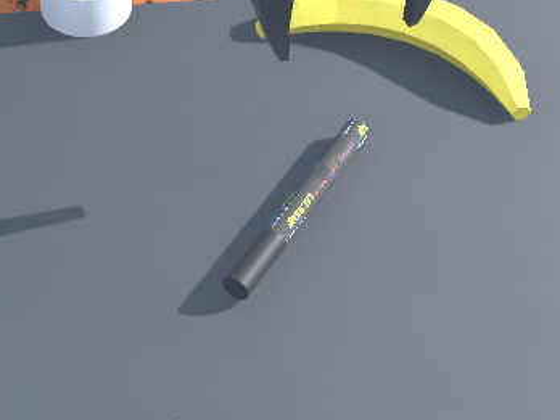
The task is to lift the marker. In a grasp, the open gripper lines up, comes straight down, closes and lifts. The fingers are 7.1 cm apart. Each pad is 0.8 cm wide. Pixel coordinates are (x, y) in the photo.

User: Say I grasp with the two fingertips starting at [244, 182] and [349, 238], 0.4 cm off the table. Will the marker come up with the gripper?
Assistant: Yes.
